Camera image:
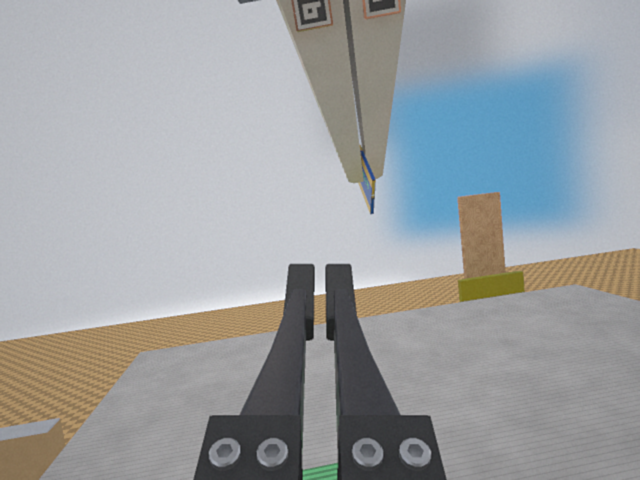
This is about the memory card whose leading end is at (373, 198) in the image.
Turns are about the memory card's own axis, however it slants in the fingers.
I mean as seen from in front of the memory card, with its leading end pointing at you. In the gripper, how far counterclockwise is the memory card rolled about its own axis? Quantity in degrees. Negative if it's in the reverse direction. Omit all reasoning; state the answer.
-4
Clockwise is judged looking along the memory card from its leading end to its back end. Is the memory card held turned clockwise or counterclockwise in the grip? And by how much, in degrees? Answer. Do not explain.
4 deg clockwise
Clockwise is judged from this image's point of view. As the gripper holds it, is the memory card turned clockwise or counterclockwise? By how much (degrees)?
4 deg clockwise
